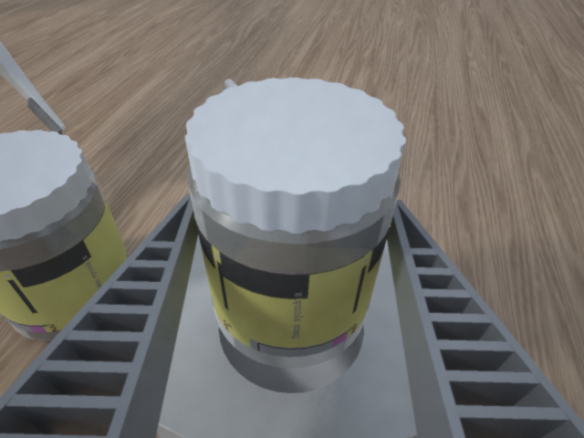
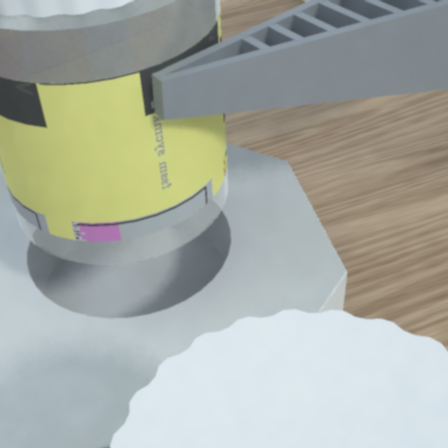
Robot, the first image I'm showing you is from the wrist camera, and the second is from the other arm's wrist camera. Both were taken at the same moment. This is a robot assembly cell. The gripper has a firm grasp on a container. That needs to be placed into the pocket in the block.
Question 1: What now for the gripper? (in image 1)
It's lined up and straight, so slide it straight in.
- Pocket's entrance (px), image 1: (291, 320)
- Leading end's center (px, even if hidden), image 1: (290, 298)
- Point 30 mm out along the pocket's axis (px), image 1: (292, 278)
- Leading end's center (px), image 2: (122, 196)
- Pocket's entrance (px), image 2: (128, 241)
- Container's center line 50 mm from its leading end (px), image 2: (93, 32)
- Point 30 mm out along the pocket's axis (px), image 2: (113, 160)
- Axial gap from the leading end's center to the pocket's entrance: 17.5 mm
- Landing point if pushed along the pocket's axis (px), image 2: (130, 241)
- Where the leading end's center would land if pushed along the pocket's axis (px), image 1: (290, 322)
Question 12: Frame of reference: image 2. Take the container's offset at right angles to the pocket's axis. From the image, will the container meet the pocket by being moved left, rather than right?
Yes
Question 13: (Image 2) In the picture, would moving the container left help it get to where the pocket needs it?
Yes
